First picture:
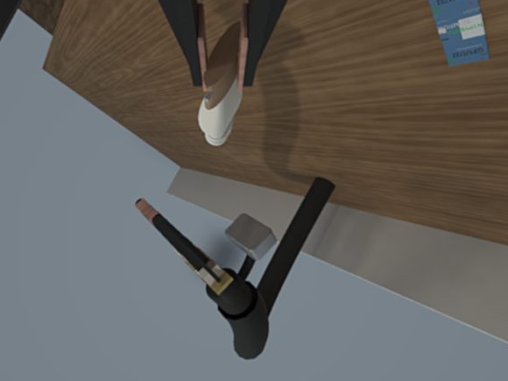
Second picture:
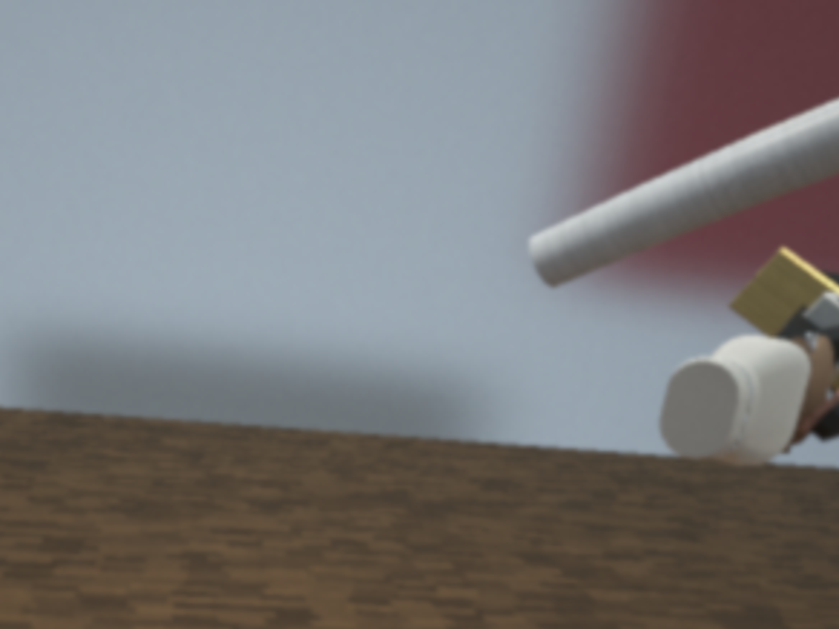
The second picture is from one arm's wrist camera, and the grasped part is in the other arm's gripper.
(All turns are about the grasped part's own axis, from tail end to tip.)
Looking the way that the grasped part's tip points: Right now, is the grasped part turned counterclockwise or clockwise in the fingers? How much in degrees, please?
Clockwise, 29 degrees

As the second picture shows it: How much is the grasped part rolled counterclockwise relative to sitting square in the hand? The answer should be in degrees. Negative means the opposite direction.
+29

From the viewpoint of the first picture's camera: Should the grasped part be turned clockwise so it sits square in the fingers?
No

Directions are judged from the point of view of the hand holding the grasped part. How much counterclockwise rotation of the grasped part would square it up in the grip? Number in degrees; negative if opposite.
+29
